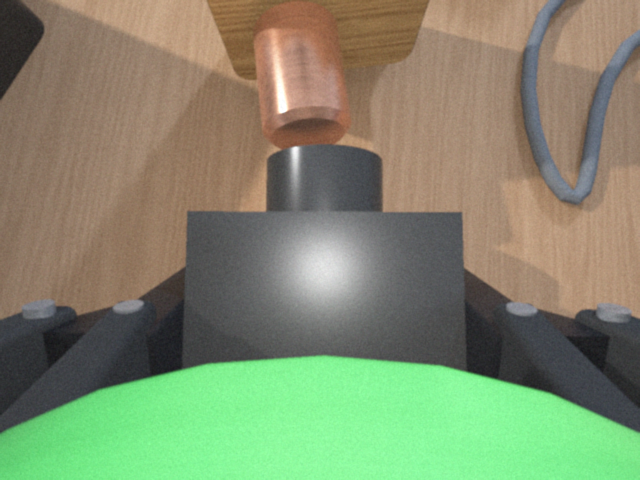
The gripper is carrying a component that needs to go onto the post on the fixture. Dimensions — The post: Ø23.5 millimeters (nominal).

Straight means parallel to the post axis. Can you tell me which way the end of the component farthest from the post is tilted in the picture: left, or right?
Left
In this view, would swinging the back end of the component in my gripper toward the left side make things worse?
Yes
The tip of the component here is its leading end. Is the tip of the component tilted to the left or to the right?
The tip is tilted to the right.
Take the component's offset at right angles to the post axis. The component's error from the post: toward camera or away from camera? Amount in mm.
Toward camera, 2.0 mm.
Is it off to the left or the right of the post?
right
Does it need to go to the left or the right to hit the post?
left
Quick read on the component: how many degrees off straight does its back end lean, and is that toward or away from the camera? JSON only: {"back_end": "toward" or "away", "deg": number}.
{"back_end": "away", "deg": 5}
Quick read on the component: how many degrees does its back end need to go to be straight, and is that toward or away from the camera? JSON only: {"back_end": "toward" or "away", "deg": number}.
{"back_end": "toward", "deg": 5}
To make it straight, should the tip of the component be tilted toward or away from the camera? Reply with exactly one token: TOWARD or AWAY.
AWAY
